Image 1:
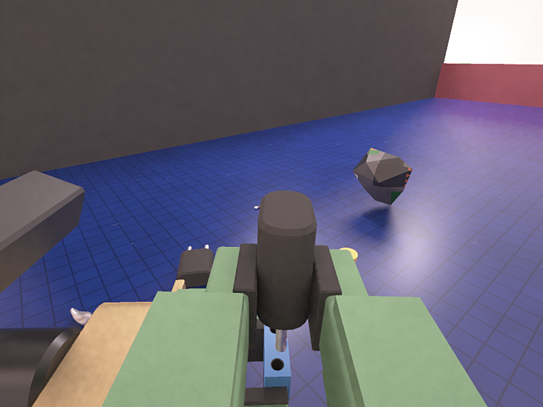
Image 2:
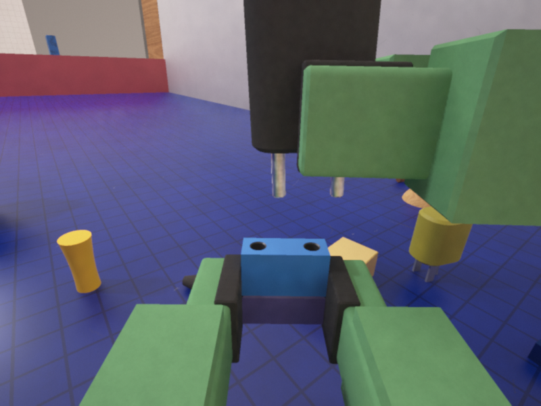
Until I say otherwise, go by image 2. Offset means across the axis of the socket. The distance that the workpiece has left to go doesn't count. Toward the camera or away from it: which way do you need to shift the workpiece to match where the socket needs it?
Toward
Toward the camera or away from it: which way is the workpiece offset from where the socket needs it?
Away
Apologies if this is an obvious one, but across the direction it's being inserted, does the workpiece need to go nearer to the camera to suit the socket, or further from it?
nearer
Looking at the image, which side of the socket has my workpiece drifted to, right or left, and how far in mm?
Right, 6.7 mm
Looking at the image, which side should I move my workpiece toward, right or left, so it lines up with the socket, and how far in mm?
Left, 6.7 mm
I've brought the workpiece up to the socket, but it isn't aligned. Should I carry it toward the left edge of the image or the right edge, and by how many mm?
The left edge, 6.7 mm
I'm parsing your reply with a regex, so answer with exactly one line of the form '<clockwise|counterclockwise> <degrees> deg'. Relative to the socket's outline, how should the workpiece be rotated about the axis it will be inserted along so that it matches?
counterclockwise 4 deg
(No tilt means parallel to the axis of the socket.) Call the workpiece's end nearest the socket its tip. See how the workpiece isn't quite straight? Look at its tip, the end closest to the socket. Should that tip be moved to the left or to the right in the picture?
Left
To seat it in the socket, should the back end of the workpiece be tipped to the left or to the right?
right
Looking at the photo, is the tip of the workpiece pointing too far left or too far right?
It's pointing too far right.
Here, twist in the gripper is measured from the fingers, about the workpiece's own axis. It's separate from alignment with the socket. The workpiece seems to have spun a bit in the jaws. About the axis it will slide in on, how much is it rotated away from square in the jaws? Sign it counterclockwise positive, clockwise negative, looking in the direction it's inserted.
-2°
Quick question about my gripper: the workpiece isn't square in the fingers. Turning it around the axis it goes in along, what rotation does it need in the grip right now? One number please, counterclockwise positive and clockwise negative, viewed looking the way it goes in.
2°
